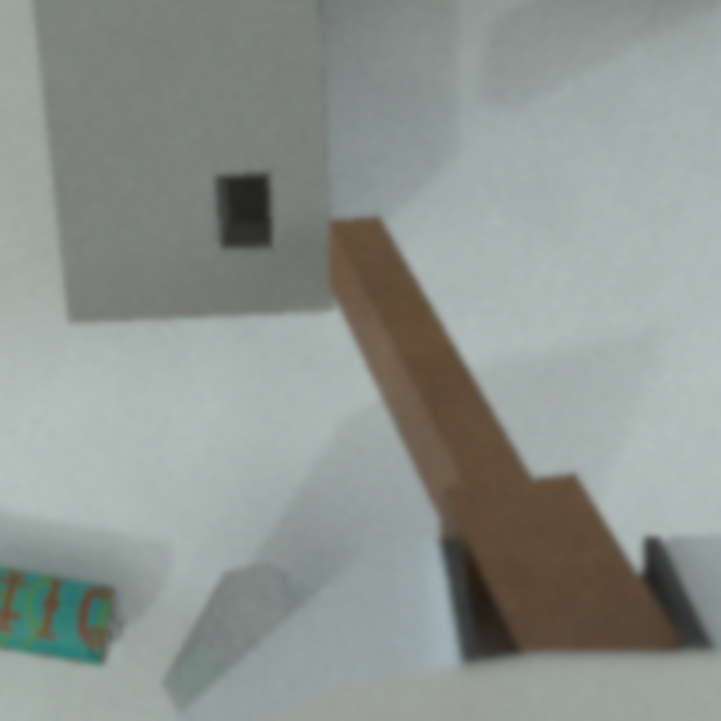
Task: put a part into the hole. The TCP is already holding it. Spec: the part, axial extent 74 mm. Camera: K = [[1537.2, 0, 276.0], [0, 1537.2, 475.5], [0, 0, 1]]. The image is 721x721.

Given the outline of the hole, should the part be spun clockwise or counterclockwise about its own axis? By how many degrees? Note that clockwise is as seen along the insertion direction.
Counterclockwise, 2 degrees

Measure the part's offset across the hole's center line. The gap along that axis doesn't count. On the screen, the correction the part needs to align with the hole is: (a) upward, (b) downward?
(a) upward

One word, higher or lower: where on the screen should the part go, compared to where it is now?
higher

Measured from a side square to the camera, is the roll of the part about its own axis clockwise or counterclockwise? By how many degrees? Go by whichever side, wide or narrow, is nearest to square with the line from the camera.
Clockwise, 26 degrees

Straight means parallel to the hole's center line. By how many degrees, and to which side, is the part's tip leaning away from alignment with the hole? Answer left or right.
13 degrees, left

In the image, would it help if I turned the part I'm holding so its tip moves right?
Yes

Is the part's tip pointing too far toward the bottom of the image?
No

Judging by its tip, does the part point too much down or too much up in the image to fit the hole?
up

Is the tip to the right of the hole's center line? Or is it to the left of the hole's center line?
Right

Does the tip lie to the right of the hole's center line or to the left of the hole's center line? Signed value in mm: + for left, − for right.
-11.7

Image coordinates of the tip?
(353,250)

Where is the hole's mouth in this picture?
(244,212)

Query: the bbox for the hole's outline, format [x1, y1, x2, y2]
[214, 173, 273, 250]

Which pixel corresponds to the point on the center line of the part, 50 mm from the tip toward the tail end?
(496,522)

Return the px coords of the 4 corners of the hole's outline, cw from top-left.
(214,176), (269,173), (273,247), (219,250)

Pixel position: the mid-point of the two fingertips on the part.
(547,583)

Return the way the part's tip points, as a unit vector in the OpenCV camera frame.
[-0.18, -0.55, 0.82]

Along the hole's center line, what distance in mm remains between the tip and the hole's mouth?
Can't tell exactly when looking along the axis: roughly 0 to 18 mm. A look from the side would help.

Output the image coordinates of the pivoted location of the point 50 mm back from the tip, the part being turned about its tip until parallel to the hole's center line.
(358,402)

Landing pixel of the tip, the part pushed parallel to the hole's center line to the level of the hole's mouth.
(353,245)

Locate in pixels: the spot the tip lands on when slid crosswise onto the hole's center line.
(242,217)
